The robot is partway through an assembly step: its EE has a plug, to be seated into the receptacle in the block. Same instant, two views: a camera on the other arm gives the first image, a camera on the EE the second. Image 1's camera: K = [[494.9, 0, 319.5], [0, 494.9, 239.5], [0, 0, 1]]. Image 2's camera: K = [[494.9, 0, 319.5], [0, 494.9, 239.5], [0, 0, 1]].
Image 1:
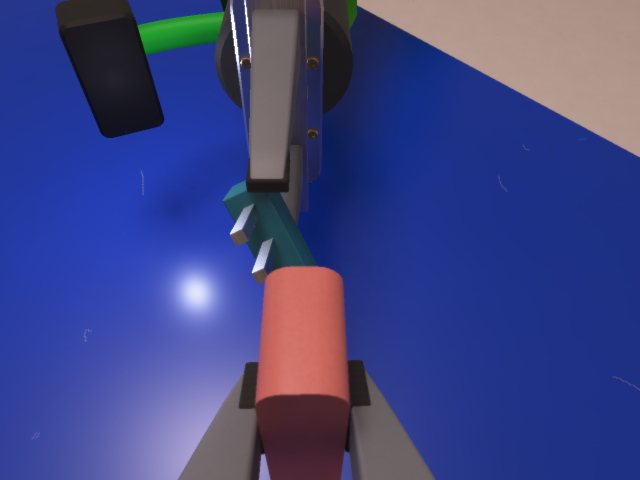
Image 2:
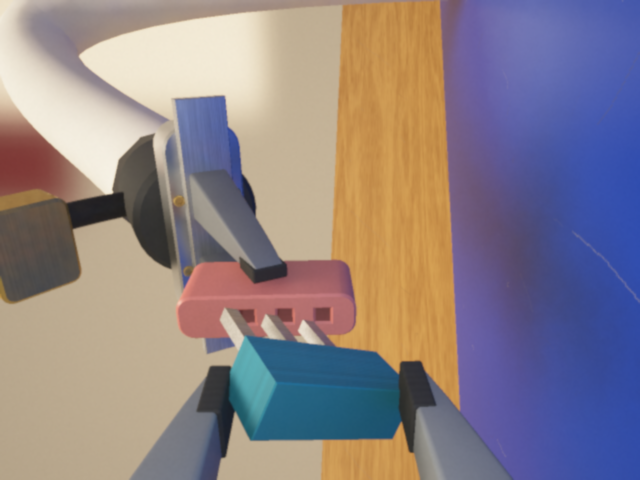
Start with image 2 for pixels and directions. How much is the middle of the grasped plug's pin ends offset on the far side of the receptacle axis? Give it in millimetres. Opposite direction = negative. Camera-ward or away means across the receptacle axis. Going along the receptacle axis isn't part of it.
-11.4
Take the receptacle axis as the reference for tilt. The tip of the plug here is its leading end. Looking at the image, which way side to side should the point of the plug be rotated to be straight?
Right
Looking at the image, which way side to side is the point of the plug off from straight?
Left
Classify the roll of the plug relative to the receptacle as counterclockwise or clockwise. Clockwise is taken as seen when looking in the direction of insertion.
Clockwise
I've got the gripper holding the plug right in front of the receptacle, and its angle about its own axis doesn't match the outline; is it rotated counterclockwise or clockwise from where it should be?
It's rotated 26° clockwise from where it should be.
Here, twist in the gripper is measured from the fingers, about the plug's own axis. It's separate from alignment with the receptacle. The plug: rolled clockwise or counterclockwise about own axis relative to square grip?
Clockwise
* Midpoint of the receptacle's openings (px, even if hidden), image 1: (305, 354)
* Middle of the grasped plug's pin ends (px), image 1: (260, 276)
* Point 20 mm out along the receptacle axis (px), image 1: (306, 286)
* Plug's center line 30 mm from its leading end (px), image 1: (273, 235)
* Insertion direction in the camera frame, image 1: [0.01, 0.75, -0.67]
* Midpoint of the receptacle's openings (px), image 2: (285, 316)
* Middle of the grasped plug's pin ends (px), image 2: (269, 320)
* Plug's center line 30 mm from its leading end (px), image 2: (322, 389)
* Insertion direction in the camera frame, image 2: [-0.02, -0.38, 0.92]
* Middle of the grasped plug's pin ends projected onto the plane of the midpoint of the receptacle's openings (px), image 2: (274, 283)
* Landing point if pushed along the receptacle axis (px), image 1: (254, 348)
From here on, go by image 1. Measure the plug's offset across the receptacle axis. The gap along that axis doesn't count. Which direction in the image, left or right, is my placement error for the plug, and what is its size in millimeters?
Left, 12.1 mm
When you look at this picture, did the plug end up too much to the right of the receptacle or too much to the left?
left
